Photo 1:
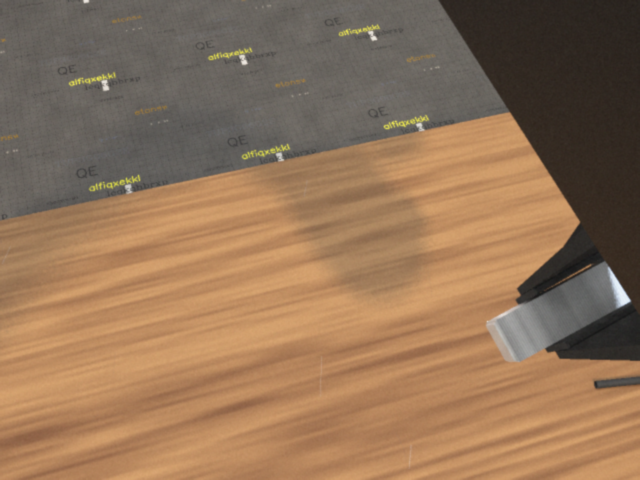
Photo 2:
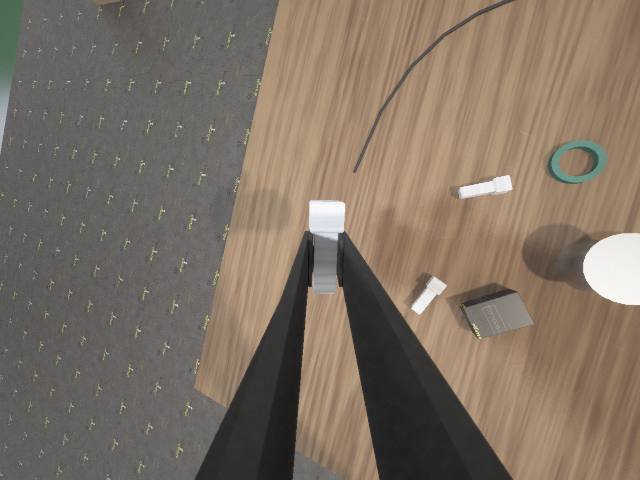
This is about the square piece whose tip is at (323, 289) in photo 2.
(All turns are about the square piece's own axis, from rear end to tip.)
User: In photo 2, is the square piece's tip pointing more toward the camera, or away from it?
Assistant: Away
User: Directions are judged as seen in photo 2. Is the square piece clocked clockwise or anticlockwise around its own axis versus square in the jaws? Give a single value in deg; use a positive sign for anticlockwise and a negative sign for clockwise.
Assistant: 4
